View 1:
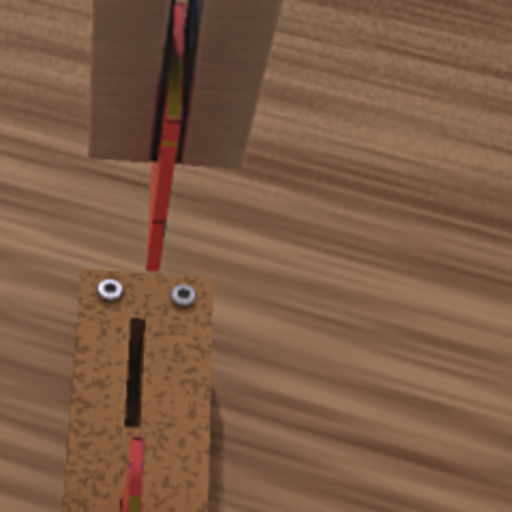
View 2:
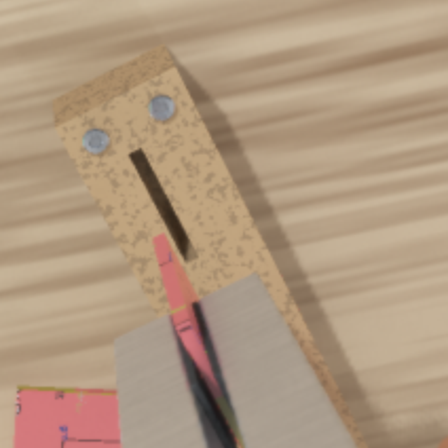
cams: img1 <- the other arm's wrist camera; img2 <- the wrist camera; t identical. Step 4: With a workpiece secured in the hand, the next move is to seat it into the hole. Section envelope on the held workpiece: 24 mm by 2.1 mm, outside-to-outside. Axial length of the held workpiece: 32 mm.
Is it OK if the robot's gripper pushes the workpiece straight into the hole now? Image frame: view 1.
Yes. It's lined up and straight, so push it straight in.
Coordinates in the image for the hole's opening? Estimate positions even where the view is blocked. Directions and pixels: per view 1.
(135, 371)
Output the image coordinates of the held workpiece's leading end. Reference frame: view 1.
(155, 214)
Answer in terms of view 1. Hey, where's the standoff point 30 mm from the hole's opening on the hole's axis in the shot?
(150, 259)
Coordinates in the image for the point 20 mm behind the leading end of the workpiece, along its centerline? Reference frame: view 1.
(167, 121)
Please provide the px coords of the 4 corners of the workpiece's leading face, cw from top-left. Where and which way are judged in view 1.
(151, 159), (164, 160), (159, 273), (145, 272)
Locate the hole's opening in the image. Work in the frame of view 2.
(164, 206)
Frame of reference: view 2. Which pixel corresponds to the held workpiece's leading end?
(191, 298)
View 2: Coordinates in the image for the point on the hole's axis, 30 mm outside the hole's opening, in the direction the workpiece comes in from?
(184, 269)
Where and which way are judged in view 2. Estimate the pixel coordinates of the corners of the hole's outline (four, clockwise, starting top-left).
(127, 154), (141, 147), (199, 257), (185, 264)
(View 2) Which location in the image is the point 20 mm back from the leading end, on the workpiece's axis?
(209, 356)
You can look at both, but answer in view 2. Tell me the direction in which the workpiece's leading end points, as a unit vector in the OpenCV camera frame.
[0.00, -0.30, 0.95]
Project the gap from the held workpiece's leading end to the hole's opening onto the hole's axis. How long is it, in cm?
4.06 cm
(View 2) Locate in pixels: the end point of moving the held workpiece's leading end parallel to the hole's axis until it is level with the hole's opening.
(163, 208)
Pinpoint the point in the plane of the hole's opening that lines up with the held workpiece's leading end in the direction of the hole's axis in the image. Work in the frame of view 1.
(133, 372)
